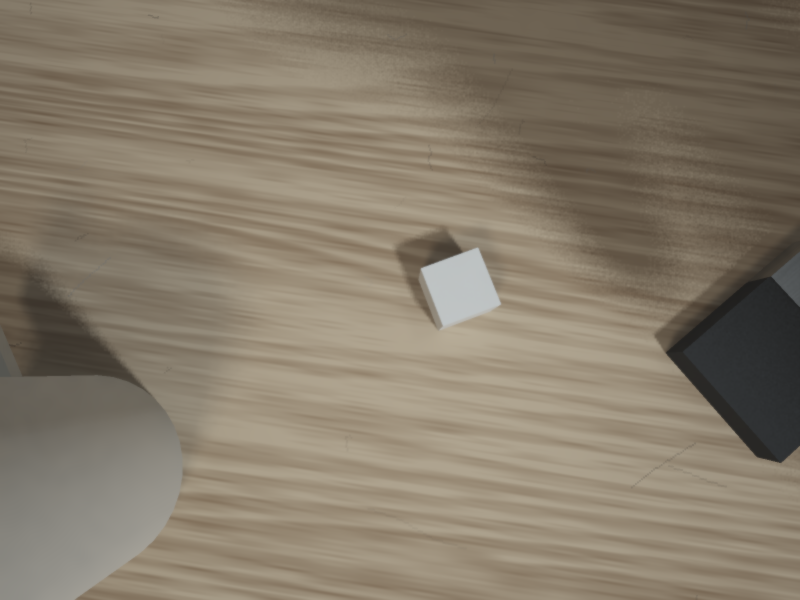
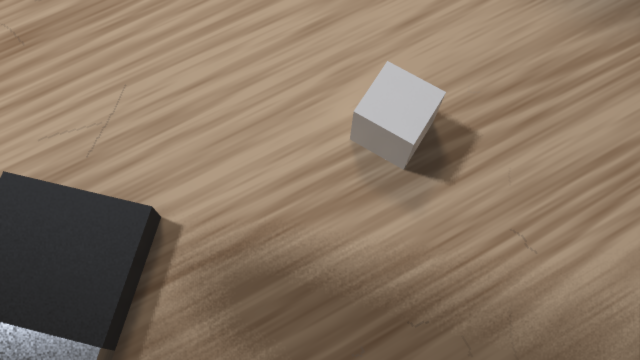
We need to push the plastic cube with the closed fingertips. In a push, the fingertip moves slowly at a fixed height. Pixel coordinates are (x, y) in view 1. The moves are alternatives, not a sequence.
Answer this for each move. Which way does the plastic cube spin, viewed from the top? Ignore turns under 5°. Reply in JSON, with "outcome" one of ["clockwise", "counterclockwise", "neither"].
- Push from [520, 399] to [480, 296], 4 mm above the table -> {"outcome": "counterclockwise"}
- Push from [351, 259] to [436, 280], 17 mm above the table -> {"outcome": "clockwise"}
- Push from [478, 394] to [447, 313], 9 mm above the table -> {"outcome": "clockwise"}
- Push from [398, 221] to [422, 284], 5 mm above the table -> {"outcome": "counterclockwise"}
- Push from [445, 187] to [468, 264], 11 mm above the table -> {"outcome": "clockwise"}
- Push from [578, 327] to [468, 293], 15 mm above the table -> {"outcome": "clockwise"}
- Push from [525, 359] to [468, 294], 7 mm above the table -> {"outcome": "counterclockwise"}
